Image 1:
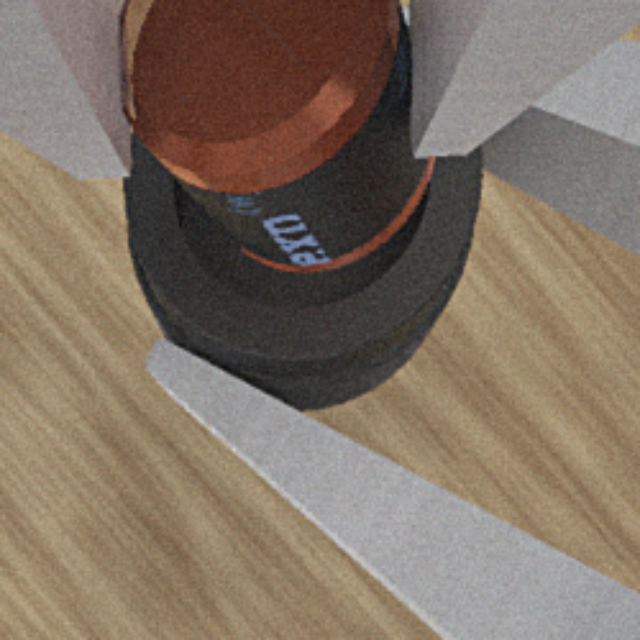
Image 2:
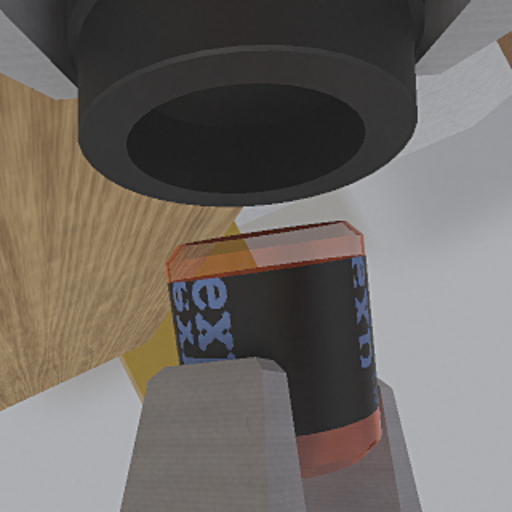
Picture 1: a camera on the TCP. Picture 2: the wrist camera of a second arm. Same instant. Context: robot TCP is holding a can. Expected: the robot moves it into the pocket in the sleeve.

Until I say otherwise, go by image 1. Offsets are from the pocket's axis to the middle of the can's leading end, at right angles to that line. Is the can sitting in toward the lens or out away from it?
in
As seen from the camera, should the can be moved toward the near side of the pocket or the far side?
far
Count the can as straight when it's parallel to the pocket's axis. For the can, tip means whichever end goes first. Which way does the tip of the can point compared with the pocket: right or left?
Right
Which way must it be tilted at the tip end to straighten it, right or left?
left
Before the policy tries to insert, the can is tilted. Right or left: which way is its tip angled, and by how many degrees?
Right, 17 degrees
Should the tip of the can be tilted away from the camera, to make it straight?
Yes
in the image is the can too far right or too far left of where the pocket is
too far right
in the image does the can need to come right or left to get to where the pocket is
left
